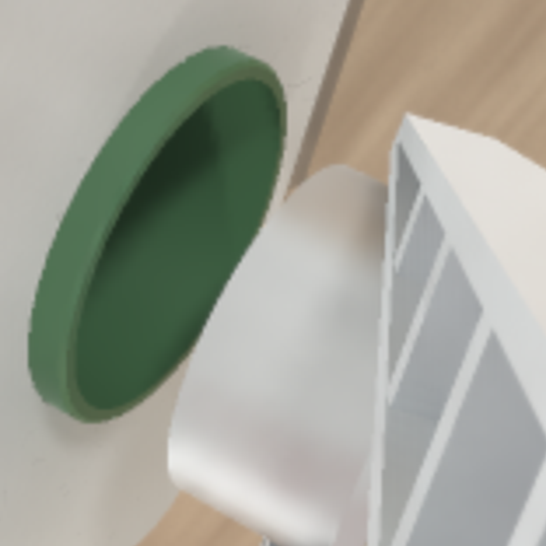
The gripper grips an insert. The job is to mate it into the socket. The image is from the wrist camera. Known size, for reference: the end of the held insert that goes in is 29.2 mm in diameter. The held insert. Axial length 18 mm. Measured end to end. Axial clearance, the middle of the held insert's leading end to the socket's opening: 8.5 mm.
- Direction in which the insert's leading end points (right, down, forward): [-0.86, -0.41, 0.32]
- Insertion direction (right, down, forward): [-0.86, -0.41, 0.32]
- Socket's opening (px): (185, 245)
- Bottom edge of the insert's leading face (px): (185, 489)
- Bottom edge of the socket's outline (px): (99, 409)
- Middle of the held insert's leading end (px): (269, 327)
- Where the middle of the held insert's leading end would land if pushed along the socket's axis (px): (182, 281)
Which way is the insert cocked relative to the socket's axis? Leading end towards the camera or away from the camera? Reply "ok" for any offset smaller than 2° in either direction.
ok
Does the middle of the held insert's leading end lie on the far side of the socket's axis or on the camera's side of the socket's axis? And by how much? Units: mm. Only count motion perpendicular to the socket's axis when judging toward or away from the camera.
Far side, 3 mm
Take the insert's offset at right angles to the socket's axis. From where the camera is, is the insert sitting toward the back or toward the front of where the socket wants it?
back
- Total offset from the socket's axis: 4 mm
